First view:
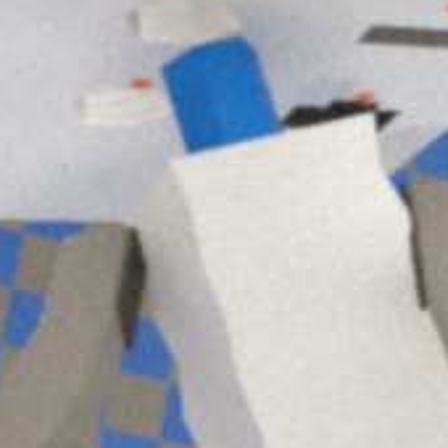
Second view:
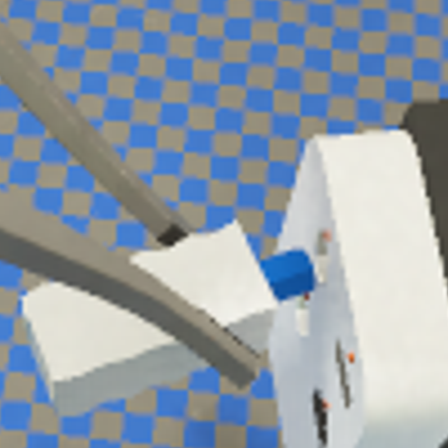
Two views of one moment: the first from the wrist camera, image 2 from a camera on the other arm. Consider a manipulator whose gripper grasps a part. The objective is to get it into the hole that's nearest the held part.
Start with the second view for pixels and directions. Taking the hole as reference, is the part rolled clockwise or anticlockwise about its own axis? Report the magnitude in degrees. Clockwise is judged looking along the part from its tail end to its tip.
anticlockwise, 2°
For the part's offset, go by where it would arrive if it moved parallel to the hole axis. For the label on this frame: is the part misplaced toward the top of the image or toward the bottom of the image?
Bottom
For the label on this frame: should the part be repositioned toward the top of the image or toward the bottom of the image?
Top
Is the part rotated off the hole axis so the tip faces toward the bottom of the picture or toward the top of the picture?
up
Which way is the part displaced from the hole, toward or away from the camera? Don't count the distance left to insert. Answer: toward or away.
toward
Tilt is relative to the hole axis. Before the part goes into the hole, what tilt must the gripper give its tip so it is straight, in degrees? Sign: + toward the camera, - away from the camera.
+8°
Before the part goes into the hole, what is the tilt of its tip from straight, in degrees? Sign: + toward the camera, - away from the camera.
-8°
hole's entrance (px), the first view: (182, 21)
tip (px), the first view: (207, 56)
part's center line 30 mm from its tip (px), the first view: (314, 381)
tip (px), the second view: (305, 268)
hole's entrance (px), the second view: (321, 257)
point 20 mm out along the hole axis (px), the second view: (213, 267)
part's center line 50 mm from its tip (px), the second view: (49, 356)
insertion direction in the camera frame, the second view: [0.99, -0.10, 0.05]
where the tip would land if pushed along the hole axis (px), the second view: (323, 267)
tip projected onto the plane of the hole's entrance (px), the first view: (205, 22)
